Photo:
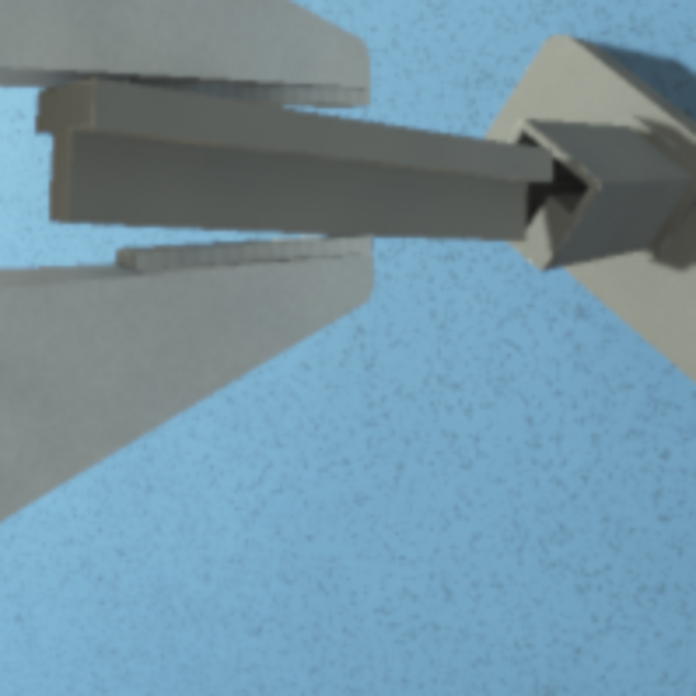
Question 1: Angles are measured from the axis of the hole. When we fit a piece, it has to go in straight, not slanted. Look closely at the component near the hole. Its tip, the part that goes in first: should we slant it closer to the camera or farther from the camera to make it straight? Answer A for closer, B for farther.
B

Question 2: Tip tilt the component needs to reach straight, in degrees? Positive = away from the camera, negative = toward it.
+7°

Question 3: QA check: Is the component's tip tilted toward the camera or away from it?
The tip is tilted 7° toward the camera.

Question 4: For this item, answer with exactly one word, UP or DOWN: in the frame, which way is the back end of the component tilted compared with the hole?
UP

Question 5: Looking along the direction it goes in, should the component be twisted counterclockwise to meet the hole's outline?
No.

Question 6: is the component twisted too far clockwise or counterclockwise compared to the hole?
counterclockwise

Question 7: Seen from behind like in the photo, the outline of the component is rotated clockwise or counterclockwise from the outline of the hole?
counterclockwise

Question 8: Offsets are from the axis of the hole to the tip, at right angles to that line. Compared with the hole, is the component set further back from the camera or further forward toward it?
Further back
